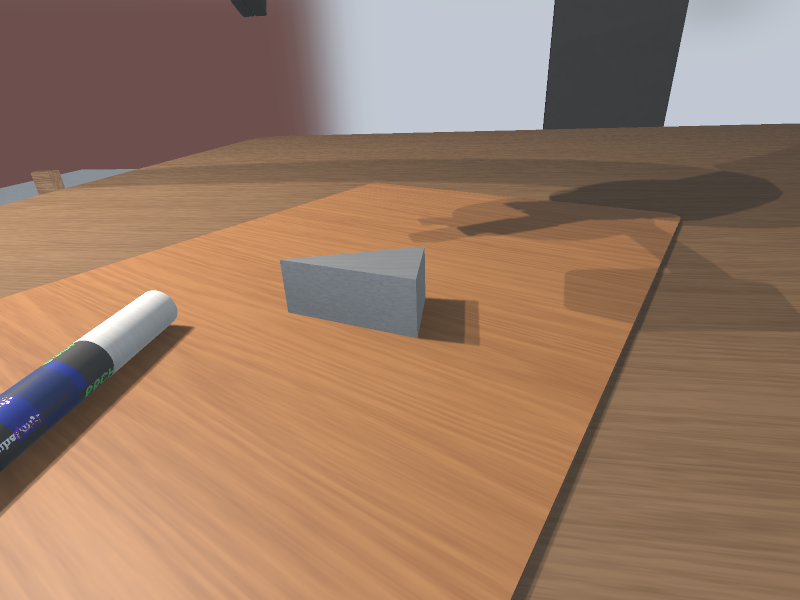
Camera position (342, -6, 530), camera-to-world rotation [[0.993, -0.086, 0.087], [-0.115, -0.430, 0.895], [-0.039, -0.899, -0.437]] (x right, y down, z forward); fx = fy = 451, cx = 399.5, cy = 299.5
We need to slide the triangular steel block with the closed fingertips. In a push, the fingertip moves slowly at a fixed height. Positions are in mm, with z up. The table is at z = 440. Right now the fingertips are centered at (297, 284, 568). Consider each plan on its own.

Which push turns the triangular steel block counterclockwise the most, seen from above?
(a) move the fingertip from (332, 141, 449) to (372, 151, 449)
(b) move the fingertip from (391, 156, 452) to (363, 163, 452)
(a)

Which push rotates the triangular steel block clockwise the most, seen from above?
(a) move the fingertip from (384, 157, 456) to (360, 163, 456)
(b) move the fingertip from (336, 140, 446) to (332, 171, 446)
(b)

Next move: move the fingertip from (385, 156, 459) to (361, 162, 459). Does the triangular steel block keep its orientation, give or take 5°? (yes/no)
yes

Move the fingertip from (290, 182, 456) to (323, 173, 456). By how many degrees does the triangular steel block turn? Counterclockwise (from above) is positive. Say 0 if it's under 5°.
0

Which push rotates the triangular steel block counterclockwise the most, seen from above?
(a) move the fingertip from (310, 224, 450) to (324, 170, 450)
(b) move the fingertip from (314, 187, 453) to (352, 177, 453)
(a)
